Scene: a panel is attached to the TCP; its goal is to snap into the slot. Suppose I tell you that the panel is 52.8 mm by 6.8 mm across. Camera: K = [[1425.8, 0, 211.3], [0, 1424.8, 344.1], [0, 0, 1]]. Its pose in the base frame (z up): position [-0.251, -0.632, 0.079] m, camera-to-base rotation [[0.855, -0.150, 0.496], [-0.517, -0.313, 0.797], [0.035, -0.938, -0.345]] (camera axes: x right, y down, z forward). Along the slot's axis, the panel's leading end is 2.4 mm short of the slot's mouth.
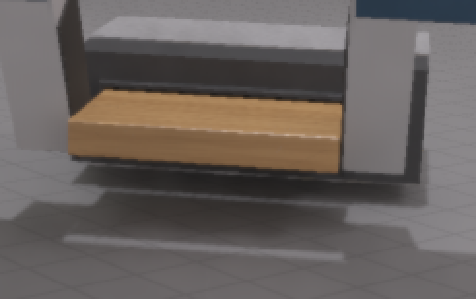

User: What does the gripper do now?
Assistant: It's lined up and straight, so guide it straight in.
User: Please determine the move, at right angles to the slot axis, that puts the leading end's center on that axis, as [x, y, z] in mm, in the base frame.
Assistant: [-0.2, 0.2, -0.1]
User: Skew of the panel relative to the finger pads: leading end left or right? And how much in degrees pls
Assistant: Left, 0.2°
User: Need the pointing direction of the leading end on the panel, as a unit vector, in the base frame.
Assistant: [0.63, 0.78, -0.01]
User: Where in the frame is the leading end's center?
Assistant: (224, 113)
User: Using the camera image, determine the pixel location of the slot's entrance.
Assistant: (224, 111)
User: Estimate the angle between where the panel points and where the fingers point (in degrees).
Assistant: 59.6°
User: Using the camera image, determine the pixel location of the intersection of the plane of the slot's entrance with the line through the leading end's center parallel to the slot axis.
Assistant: (225, 110)
